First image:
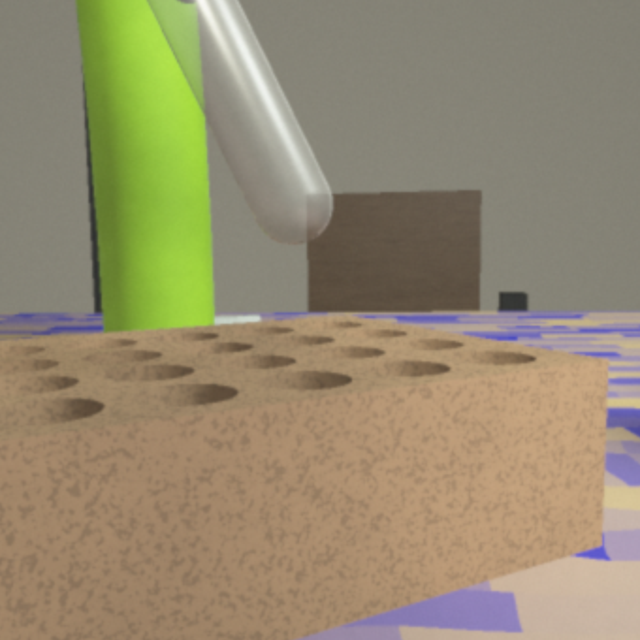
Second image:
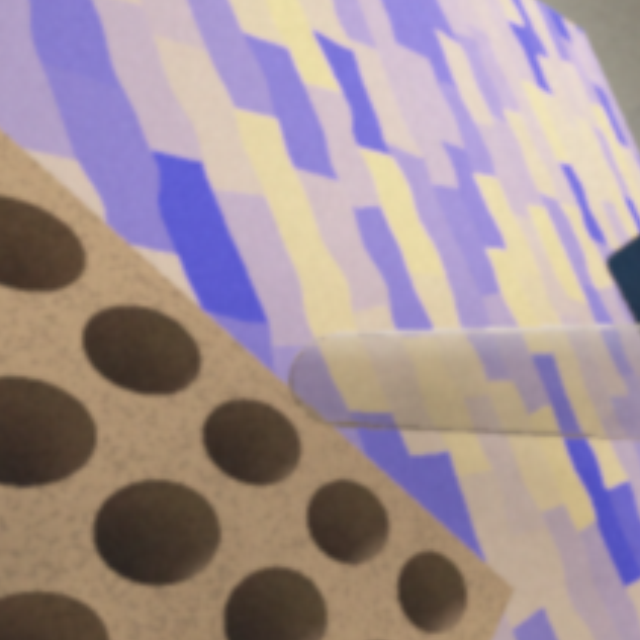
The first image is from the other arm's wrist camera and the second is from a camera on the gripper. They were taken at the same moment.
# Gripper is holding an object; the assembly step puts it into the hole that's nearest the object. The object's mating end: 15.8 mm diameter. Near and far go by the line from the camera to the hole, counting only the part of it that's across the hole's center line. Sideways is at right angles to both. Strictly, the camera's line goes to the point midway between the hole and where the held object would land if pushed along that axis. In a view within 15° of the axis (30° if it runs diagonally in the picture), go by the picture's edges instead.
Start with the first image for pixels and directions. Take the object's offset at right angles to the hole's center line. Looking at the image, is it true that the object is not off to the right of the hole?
No
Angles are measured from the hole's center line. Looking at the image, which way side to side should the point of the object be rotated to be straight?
Left
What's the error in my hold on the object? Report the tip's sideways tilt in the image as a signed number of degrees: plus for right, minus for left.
25°
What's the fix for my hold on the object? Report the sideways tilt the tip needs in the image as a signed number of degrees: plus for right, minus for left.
-25°
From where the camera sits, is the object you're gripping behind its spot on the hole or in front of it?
Behind
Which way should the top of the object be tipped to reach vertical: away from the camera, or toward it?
toward
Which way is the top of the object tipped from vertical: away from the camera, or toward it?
away
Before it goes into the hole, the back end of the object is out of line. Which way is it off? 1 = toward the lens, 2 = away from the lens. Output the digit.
2
